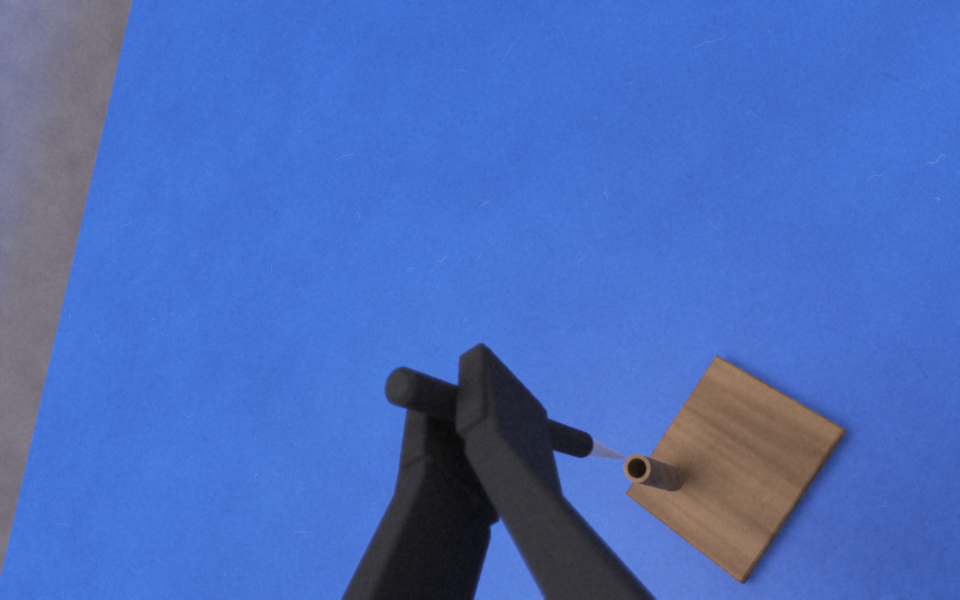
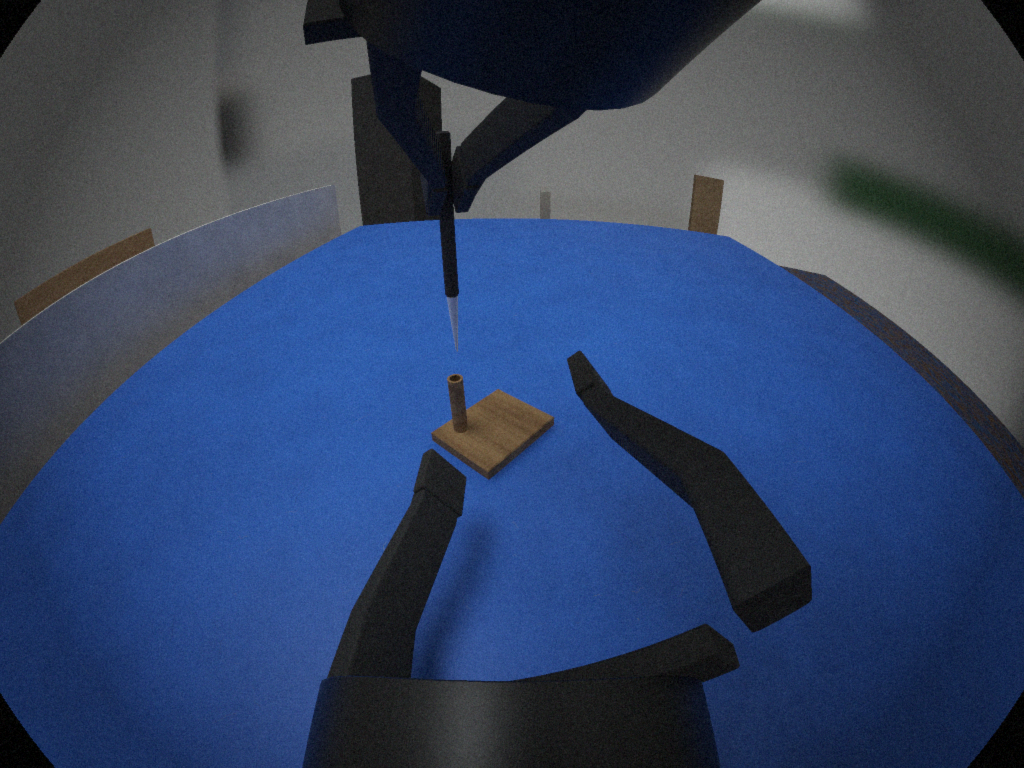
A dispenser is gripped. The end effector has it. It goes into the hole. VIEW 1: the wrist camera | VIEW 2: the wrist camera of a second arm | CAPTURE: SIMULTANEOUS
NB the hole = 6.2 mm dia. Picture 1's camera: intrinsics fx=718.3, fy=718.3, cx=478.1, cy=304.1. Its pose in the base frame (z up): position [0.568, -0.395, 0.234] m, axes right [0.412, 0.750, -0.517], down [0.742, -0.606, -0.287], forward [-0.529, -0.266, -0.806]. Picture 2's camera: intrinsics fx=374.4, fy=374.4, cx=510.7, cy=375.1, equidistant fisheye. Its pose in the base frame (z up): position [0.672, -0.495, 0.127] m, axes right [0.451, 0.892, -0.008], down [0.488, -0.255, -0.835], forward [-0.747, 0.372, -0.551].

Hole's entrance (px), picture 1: (636, 468)
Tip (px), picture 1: (625, 458)
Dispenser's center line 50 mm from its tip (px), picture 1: (549, 434)
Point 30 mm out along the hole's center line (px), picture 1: (599, 456)
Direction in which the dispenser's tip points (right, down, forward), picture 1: [0.52, 0.29, 0.81]
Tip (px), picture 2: (457, 350)
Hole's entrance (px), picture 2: (455, 378)
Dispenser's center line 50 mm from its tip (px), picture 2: (449, 257)
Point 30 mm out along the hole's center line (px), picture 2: (449, 328)
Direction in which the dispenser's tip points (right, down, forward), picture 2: [0.01, 0.83, 0.55]
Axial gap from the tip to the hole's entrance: 17 mm
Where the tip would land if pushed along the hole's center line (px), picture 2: (459, 377)
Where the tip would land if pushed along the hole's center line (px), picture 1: (644, 465)
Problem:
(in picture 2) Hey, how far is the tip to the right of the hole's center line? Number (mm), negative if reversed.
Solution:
3
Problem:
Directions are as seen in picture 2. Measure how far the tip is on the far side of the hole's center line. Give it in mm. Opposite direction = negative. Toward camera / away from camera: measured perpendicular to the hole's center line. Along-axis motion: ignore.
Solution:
0
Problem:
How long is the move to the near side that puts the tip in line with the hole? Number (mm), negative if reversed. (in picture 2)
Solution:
0
